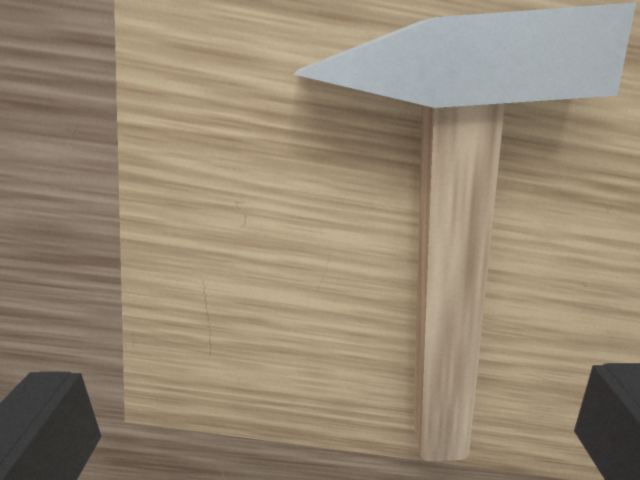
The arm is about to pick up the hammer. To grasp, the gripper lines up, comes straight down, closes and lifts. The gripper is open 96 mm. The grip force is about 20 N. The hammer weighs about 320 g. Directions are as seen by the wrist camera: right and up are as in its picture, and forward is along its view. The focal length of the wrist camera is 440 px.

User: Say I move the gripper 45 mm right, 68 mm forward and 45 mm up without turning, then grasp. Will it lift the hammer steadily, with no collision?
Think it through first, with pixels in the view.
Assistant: Open fingertips: (320, 205) and (595, 199)
Their height above the table: 5 mm
Way in: clear.
The fingers overlap it by 12 mm from their tips.
Width at the pads: 20 mm
Once gripped, the pads press on it head-on.
Weight: about 320 g
Center of mass: (473, 89), 38 mm horizontally from the middle of where it's gripped
The pads can hold that.
Answer: Yes
